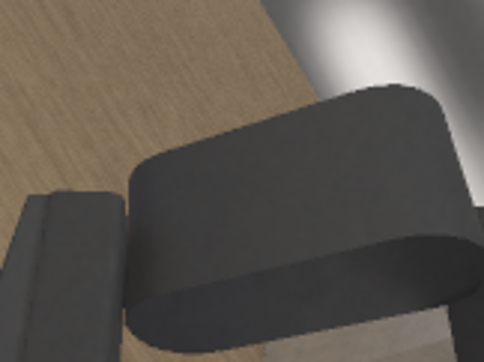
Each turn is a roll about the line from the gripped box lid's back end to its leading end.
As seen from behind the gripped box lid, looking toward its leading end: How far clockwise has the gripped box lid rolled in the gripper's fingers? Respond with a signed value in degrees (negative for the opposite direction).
-26
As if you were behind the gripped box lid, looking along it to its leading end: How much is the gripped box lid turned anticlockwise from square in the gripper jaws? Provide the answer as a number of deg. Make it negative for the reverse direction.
26
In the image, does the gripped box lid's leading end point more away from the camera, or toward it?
away
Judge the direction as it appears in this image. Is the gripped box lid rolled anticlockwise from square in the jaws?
yes
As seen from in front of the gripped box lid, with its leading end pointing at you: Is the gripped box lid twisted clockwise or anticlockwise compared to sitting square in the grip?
clockwise
